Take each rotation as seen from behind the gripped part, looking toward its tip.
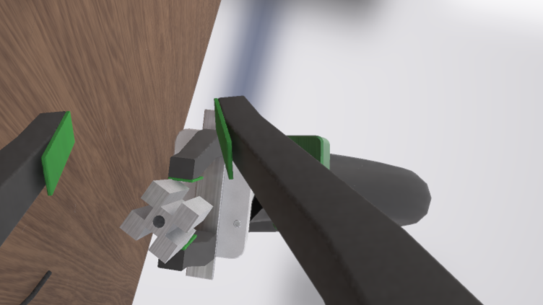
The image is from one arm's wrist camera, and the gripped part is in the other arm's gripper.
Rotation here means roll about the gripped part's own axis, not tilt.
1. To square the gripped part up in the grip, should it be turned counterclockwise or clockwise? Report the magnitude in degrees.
Clockwise, 29°

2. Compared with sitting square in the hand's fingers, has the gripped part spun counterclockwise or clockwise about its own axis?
Counterclockwise
